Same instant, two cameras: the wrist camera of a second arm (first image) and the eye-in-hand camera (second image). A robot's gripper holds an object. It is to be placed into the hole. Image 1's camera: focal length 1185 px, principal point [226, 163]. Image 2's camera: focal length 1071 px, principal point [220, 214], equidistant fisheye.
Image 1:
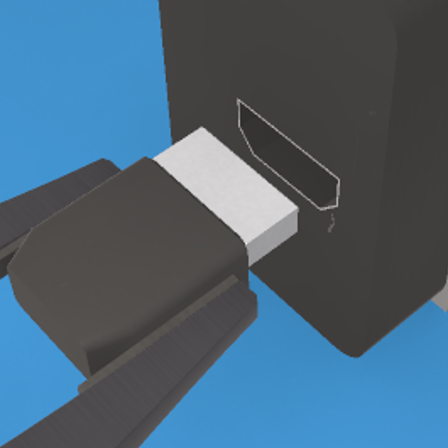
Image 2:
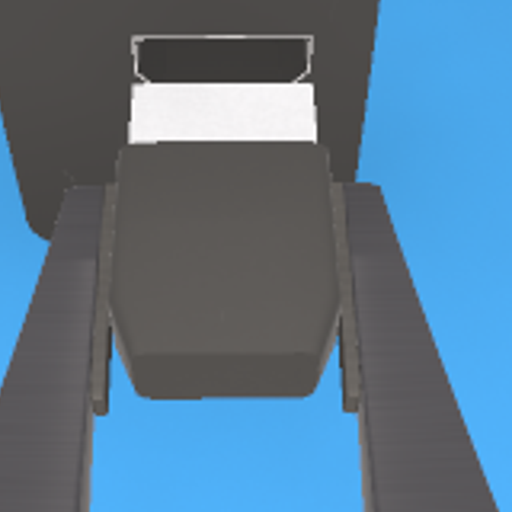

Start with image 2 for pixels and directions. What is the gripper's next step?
It's lined up and straight, so push it straight in.
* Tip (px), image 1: [250, 185]
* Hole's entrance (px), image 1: [286, 160]
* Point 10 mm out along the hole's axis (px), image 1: [237, 194]
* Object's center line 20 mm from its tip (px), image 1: [144, 258]
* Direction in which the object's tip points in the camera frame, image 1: [0.76, -0.51, 0.41]
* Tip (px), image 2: [222, 108]
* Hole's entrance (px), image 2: [222, 65]
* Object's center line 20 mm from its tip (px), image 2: [224, 243]
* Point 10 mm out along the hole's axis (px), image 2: [223, 124]
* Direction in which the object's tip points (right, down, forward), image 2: [-0.01, -0.79, 0.61]
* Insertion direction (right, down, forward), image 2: [-0.01, -0.79, 0.61]
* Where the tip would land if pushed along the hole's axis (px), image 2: [222, 65]
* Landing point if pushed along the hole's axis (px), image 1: [286, 160]
